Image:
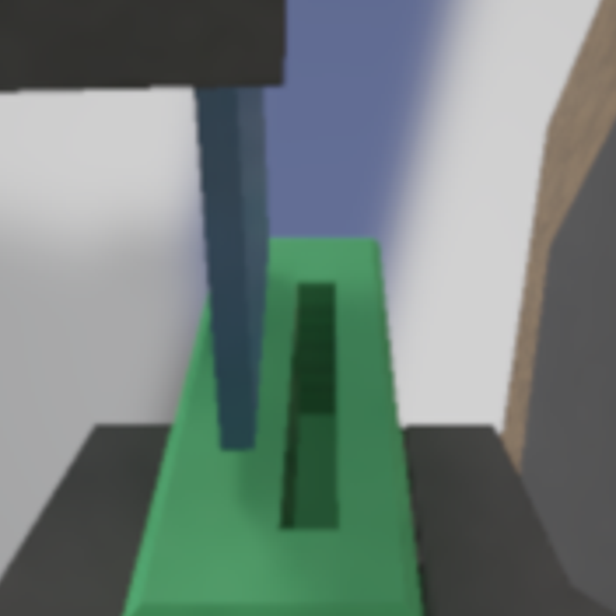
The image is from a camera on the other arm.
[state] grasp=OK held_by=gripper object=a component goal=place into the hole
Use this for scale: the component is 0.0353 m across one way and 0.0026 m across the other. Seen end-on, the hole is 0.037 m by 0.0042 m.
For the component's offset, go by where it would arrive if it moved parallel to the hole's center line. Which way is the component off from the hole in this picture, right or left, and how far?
Left, 5.6 mm

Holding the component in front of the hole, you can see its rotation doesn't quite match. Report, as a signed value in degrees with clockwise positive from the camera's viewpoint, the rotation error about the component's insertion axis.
-2 degrees

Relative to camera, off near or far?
Far

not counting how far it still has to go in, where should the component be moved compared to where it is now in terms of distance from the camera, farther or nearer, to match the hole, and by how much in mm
nearer, 4.4 mm

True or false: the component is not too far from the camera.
False
